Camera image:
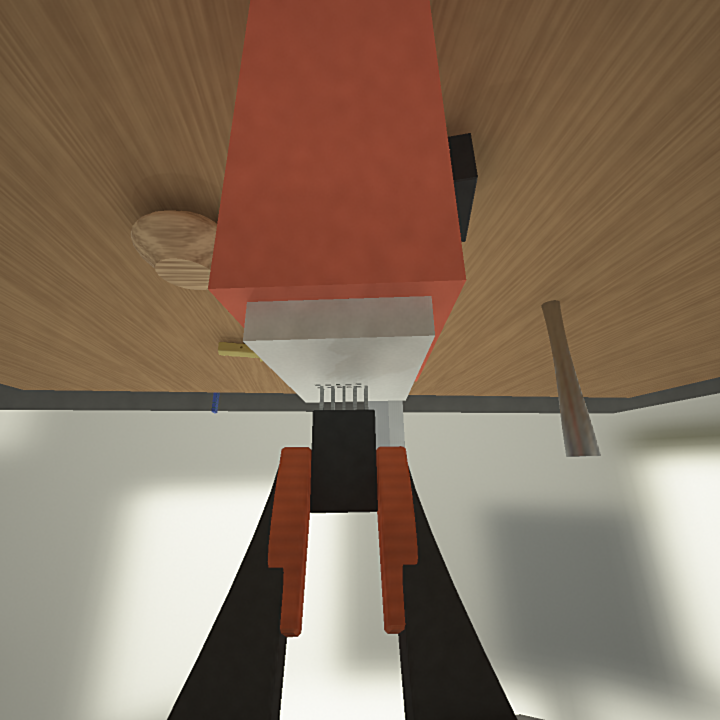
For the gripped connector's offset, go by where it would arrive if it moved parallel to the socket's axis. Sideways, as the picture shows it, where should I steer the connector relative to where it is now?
Further left
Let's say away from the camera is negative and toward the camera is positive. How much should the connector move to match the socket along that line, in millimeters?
-6.2 mm
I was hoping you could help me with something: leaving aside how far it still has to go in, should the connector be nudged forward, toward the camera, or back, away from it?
back
